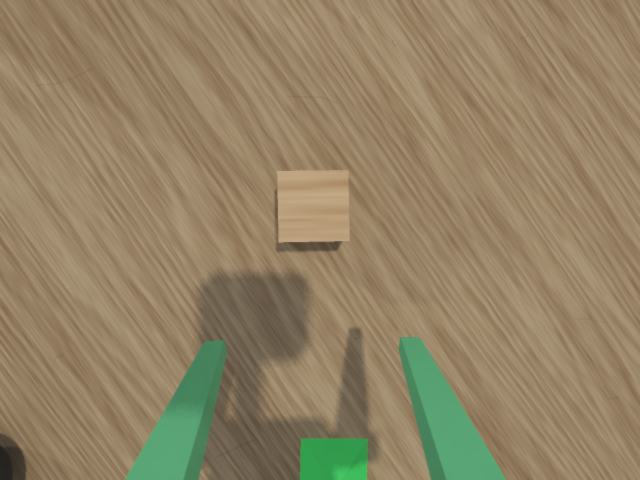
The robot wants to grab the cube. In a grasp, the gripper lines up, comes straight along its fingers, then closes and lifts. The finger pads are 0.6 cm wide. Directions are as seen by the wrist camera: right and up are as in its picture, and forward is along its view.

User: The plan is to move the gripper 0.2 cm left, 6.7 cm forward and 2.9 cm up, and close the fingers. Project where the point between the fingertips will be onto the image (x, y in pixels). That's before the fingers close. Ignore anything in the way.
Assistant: [312, 251]

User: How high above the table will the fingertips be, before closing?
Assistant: 1.1 cm

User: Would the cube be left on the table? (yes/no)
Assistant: yes

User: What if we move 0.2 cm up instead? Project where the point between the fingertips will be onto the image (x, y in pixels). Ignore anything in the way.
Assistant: [313, 339]

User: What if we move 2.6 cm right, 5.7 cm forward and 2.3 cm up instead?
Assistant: [368, 264]

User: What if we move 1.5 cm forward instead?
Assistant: [313, 333]

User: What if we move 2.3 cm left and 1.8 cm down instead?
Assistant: [244, 400]
